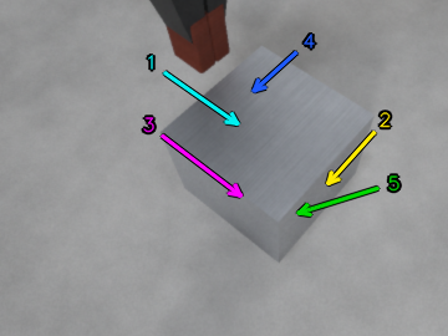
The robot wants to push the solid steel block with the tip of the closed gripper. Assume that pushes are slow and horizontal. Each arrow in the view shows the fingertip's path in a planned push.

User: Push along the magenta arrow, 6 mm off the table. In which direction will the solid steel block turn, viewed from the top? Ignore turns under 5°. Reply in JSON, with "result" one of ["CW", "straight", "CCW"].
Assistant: {"result": "CCW"}
